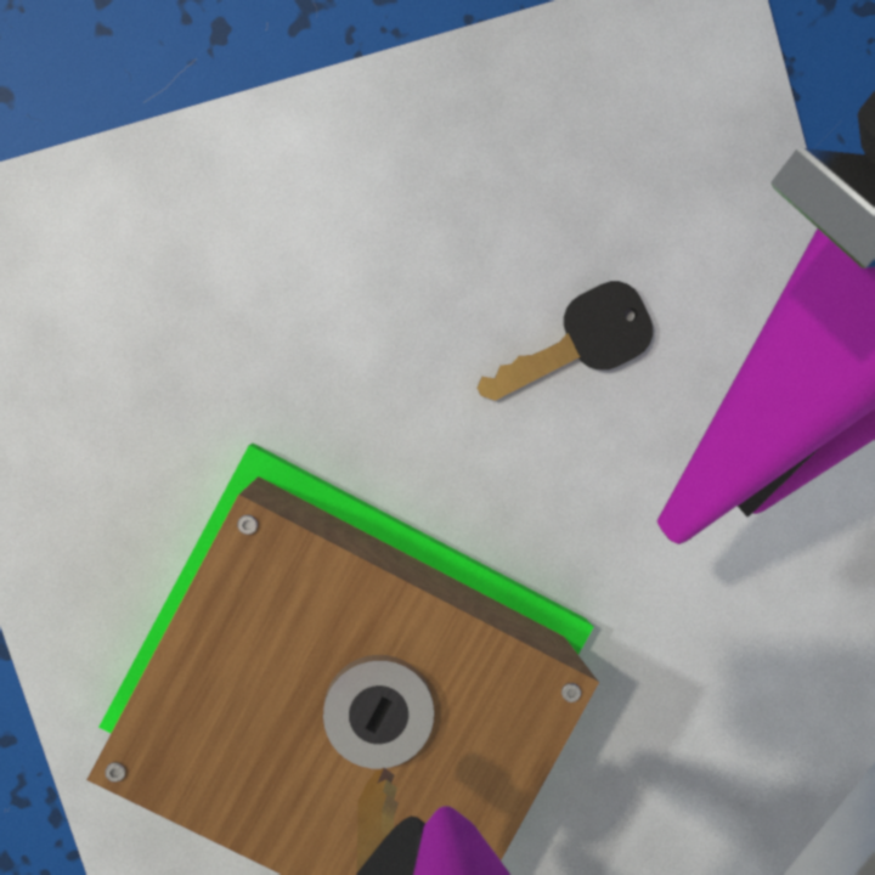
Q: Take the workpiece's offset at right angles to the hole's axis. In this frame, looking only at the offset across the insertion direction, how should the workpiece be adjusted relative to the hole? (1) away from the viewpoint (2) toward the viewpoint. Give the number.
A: 1

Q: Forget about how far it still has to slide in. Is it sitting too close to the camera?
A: Yes

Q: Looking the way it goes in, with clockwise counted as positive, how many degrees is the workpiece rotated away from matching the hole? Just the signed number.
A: +10

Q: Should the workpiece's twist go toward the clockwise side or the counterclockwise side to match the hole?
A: counterclockwise

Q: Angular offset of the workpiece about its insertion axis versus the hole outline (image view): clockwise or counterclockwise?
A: clockwise

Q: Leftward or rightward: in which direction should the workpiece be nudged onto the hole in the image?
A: Rightward

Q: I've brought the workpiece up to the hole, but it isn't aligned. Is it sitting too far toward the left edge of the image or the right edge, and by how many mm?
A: The left edge, 0.8 mm

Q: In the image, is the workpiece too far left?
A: Yes
